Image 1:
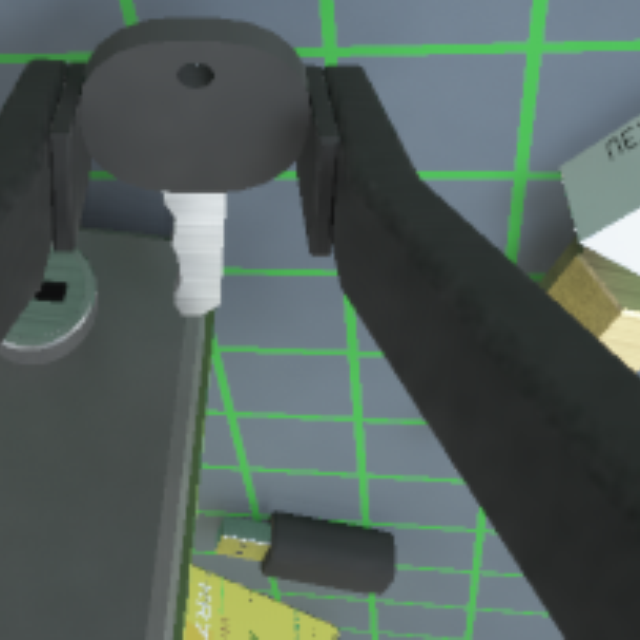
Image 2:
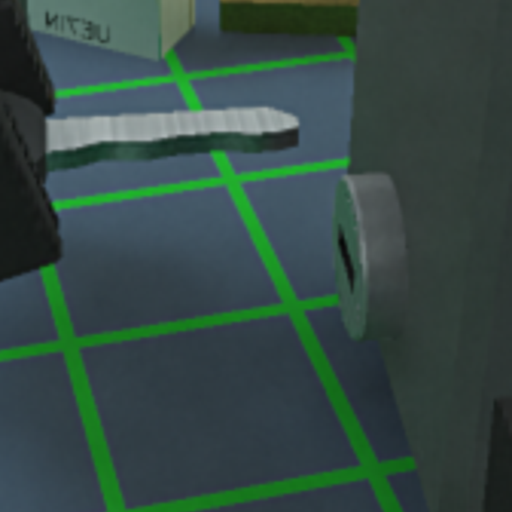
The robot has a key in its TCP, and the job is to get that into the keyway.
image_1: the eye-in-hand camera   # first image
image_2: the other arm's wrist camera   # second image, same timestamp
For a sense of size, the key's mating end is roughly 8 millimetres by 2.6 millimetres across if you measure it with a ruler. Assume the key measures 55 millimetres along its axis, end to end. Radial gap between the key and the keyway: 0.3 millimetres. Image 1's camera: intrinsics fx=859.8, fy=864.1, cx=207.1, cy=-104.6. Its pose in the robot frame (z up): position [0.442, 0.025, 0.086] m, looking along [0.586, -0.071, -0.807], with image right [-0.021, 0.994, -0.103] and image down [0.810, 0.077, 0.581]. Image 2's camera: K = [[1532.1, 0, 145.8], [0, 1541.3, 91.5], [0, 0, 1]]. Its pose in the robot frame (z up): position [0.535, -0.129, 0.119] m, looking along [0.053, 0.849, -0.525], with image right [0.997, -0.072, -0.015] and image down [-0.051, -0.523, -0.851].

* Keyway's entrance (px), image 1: (37, 290)
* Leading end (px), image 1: (191, 306)
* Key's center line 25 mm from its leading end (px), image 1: (193, 199)
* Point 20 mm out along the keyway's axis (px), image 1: (23, 208)
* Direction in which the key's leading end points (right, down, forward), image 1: [-0.02, 0.81, 0.58]
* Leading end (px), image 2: (297, 131)
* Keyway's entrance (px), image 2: (346, 257)
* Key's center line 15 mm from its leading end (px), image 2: (168, 138)
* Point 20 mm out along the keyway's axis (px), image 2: (154, 268)
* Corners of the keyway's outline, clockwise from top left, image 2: (340, 221), (355, 271), (353, 295), (338, 244)
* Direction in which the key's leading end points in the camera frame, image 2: [1.00, -0.06, 0.05]
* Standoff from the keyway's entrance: 2 mm
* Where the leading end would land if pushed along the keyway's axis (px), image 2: (311, 130)
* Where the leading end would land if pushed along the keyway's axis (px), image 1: (191, 313)
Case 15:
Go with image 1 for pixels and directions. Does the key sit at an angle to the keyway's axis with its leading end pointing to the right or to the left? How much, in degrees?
0°
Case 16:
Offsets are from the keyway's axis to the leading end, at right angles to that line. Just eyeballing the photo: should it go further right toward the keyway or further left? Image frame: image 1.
It should go further left.
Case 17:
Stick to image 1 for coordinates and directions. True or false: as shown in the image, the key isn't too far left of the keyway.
True
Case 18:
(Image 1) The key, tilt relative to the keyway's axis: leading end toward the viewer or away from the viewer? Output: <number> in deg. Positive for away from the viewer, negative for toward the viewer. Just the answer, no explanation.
0
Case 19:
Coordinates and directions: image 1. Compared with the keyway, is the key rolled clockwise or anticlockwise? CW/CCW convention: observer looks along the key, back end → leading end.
Anticlockwise
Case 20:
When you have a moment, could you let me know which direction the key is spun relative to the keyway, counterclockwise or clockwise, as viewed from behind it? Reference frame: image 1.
Counterclockwise
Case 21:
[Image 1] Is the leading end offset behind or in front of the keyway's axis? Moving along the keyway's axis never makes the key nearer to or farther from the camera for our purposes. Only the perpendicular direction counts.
In front
